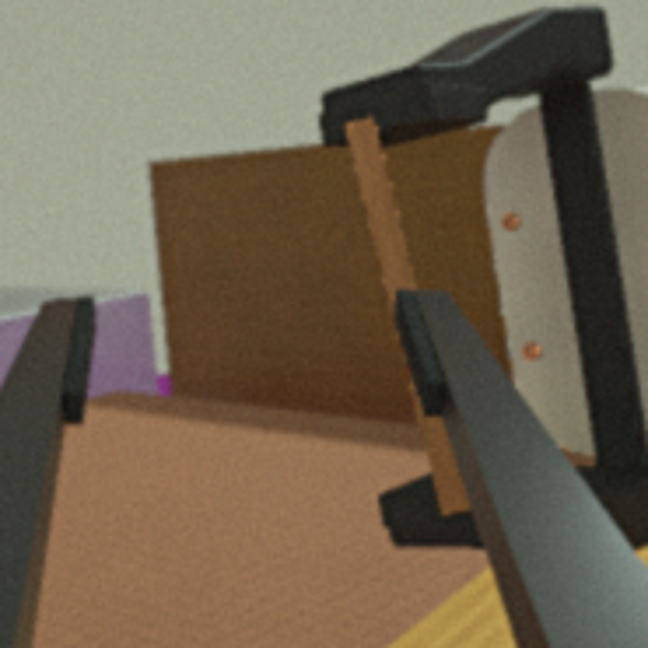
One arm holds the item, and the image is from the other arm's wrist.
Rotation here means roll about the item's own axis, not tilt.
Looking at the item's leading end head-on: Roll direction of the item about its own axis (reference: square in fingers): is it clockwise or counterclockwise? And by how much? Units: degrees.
5° counterclockwise
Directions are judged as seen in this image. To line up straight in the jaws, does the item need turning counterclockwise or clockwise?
Clockwise
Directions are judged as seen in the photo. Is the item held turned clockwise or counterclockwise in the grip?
Counterclockwise
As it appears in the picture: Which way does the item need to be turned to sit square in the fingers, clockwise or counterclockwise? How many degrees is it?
5° clockwise
